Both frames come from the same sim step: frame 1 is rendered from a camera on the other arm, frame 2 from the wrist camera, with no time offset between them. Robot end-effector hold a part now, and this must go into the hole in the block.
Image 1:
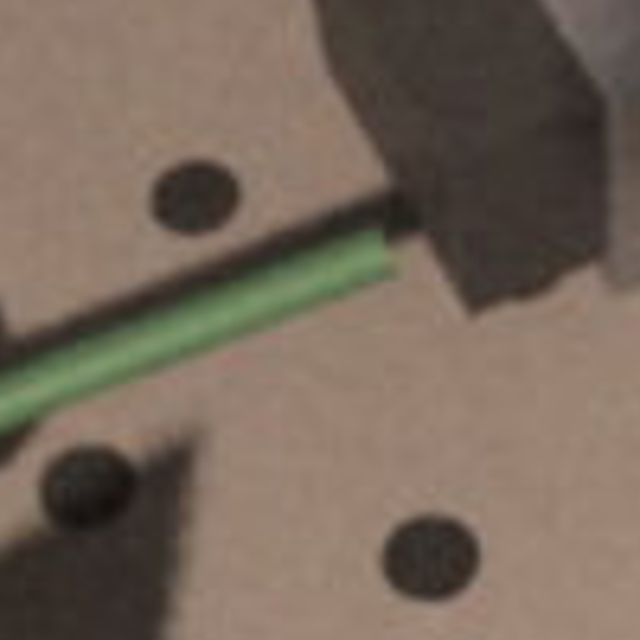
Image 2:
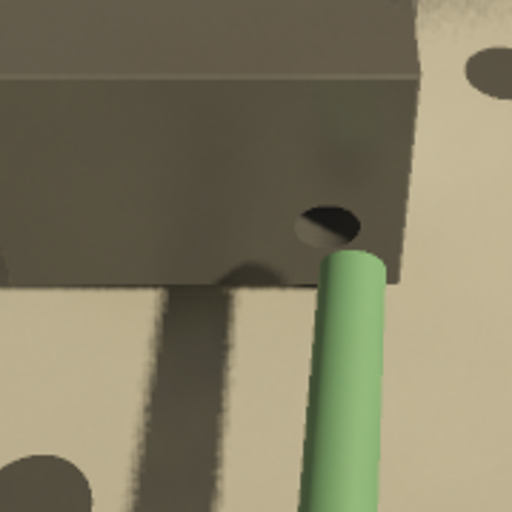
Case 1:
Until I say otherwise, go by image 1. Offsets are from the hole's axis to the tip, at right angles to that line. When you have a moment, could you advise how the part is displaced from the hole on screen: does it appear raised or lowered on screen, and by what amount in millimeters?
Lowered, 0.9 mm

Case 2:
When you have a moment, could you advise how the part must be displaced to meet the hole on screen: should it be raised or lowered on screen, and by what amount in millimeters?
Raised, 0.9 mm

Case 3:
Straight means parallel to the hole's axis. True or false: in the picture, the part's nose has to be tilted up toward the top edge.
True

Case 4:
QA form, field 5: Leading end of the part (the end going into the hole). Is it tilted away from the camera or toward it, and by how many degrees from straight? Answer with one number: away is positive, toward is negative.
-6°

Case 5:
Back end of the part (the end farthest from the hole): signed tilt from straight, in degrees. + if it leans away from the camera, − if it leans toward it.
6°

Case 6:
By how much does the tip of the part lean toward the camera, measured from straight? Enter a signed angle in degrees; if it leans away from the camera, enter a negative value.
6°

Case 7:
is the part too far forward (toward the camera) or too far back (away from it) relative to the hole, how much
too far forward, 3.2 mm

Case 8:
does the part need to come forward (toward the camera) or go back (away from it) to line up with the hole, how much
back, 3.2 mm
